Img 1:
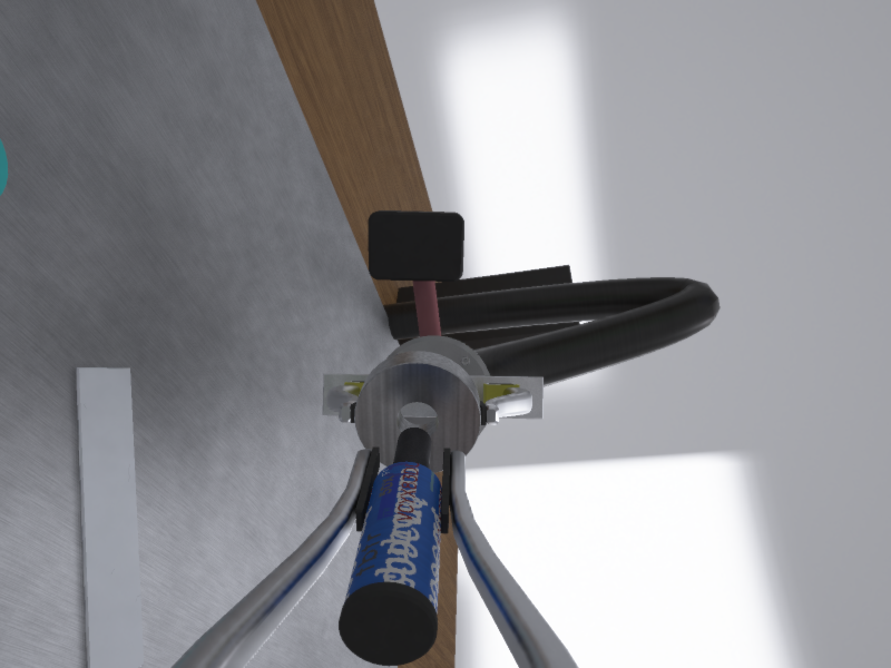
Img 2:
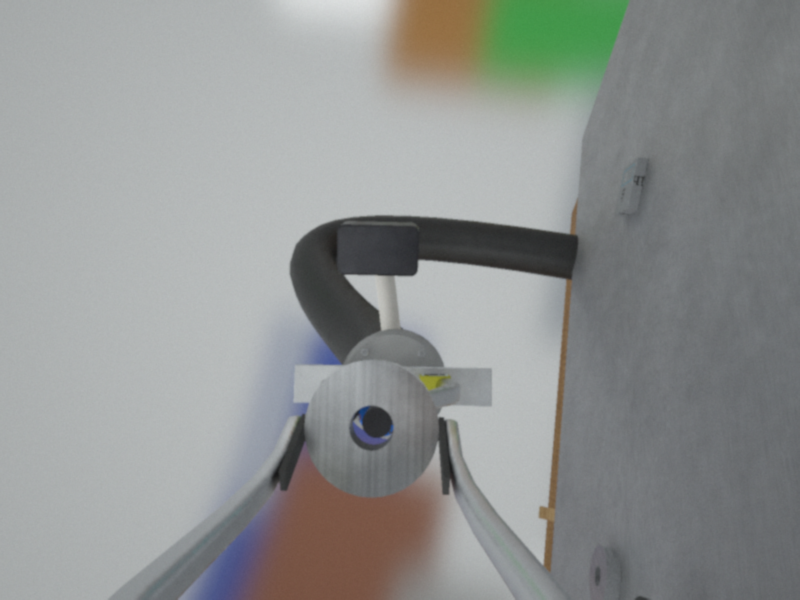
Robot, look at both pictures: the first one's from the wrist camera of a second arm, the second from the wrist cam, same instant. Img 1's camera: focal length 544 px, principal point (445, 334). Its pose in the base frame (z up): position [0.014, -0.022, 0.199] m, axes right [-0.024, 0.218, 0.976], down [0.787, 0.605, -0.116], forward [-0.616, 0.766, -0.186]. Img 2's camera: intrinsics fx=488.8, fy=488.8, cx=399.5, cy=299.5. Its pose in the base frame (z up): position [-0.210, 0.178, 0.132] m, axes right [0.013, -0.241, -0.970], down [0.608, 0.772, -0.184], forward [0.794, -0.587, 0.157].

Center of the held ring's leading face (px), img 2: (373, 422)
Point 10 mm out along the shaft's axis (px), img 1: (417, 425)
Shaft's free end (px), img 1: (414, 442)
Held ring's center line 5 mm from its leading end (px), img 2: (372, 425)
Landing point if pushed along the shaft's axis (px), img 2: (376, 418)
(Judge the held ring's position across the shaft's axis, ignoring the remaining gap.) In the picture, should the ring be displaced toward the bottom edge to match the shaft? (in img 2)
Yes
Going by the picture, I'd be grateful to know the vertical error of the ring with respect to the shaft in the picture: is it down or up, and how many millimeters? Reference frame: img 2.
Up, 1.5 mm
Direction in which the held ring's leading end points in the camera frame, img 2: [0.03, 0.09, 1.00]
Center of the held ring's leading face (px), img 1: (417, 421)
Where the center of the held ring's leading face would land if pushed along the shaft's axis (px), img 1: (415, 437)
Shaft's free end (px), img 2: (376, 422)
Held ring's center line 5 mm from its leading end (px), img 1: (418, 413)
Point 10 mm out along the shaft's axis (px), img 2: (374, 428)
